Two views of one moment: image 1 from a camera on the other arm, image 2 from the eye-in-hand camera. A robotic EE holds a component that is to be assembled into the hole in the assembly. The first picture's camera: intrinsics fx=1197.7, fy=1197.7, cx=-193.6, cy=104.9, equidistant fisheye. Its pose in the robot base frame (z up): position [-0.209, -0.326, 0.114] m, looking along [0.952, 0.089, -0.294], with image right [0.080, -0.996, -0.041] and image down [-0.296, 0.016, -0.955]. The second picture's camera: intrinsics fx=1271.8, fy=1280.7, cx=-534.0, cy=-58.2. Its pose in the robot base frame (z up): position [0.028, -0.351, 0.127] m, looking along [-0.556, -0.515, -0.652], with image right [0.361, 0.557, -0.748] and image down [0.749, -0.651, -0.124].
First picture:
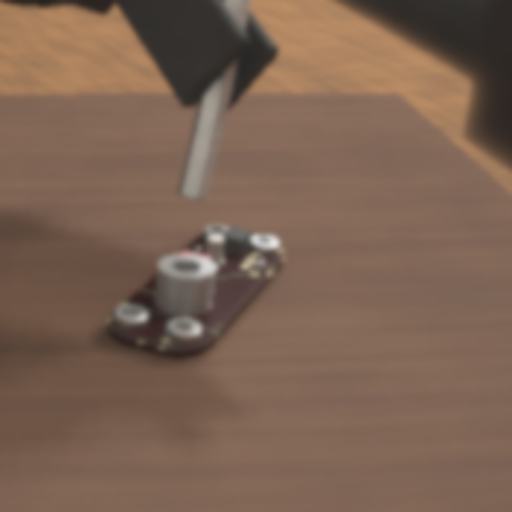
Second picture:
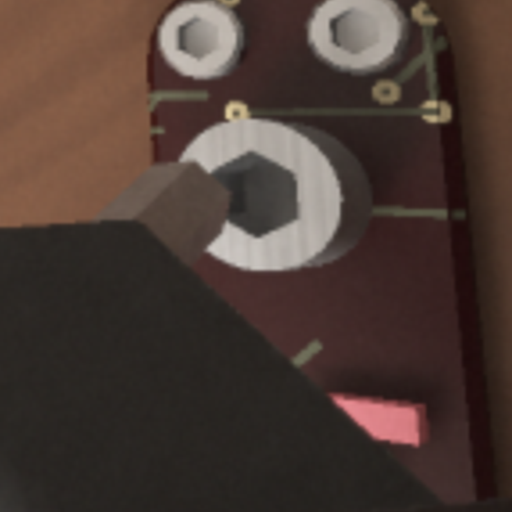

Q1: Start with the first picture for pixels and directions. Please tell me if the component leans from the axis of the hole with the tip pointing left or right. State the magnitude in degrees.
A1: Left, 10 degrees

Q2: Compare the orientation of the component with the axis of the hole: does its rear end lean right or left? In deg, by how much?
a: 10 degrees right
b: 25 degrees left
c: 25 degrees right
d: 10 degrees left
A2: a

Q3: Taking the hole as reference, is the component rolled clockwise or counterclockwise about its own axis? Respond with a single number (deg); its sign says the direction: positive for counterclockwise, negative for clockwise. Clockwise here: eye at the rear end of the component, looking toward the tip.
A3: -21

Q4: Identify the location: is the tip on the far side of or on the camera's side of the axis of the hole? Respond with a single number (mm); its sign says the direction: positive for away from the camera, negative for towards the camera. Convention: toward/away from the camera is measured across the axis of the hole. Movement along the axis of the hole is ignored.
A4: 0

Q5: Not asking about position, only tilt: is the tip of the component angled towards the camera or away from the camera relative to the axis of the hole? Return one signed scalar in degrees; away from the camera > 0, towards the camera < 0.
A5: -19

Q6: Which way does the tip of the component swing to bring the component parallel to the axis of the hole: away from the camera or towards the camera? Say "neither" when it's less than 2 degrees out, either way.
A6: Away
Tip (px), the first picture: [191, 198]
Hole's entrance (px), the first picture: [187, 265]
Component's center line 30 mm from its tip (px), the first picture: [224, 51]
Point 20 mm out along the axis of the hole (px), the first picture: [194, 173]
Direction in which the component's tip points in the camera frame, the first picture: [-0.22, 0.97, 0.04]
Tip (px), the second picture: [188, 195]
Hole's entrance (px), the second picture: [254, 194]
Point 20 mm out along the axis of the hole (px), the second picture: [155, 195]
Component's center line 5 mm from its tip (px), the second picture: [161, 222]
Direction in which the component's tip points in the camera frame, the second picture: [0.73, -0.24, 0.63]
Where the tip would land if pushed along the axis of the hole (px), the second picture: [258, 195]
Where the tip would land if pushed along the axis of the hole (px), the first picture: [185, 265]
